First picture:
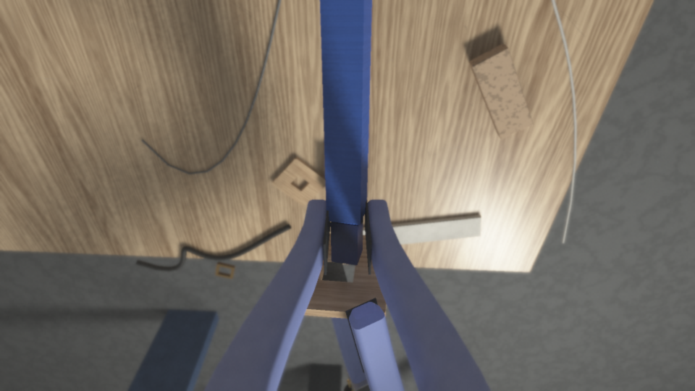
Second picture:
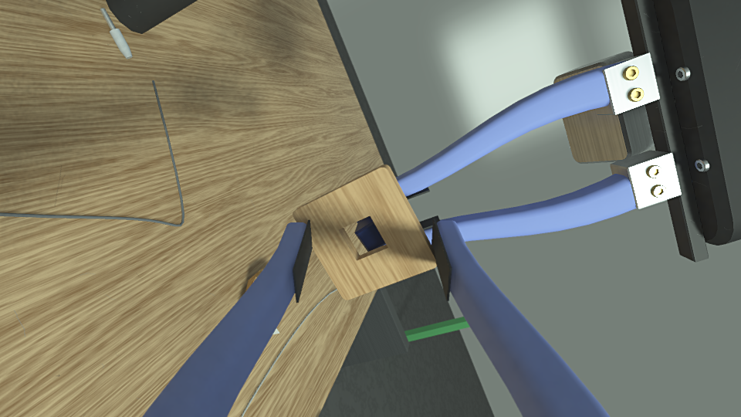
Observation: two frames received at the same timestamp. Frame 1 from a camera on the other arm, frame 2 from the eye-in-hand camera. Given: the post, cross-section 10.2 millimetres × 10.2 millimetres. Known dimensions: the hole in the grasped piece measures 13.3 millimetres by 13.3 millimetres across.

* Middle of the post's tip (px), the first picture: [347, 257]
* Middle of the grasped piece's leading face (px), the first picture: [338, 268]
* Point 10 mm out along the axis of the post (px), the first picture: [347, 277]
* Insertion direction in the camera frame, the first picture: [0.00, -0.90, -0.44]
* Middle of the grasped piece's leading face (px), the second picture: [366, 233]
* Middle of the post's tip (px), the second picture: [372, 237]
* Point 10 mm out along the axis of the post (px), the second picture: [371, 245]
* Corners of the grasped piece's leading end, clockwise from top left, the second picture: [295, 208], [387, 162], [440, 260], [347, 295]
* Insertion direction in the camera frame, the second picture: [0.06, -0.23, 0.97]
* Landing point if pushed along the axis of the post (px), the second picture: [367, 229]
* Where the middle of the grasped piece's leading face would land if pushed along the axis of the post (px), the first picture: [338, 256]
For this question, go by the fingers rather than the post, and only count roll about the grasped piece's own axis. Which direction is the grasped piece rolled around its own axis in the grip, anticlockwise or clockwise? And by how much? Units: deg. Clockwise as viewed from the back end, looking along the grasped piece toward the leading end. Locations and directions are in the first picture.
Anticlockwise, 29°
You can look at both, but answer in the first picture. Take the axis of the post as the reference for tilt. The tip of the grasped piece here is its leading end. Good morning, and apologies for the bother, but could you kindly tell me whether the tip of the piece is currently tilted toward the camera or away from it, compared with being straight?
Toward
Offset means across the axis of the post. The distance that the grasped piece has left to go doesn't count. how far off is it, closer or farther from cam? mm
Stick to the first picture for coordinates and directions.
farther, 1.0 mm
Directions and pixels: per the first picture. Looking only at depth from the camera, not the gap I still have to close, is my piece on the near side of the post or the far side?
It's on the far side.
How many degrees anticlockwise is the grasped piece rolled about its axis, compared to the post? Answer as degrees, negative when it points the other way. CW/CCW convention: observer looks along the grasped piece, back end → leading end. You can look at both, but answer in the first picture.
-6
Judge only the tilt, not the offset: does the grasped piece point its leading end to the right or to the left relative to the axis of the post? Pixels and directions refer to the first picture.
Left
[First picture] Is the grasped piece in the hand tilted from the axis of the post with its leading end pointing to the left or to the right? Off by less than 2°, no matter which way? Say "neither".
Left
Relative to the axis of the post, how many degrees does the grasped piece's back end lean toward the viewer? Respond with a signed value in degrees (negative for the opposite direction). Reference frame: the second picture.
-9
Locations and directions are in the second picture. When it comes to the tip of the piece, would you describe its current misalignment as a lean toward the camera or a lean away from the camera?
Toward
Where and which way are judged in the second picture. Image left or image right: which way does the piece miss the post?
Image left
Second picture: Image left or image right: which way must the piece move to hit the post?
Image right
